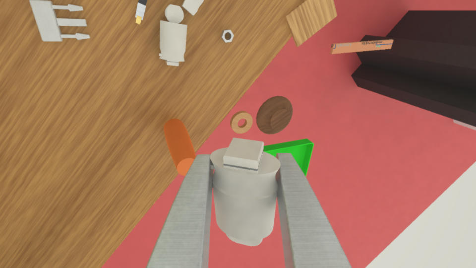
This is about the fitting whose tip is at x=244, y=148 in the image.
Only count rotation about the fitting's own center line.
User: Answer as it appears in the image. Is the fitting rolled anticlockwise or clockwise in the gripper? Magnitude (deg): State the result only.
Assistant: 16° clockwise
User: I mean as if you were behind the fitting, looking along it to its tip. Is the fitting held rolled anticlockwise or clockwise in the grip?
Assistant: Anticlockwise
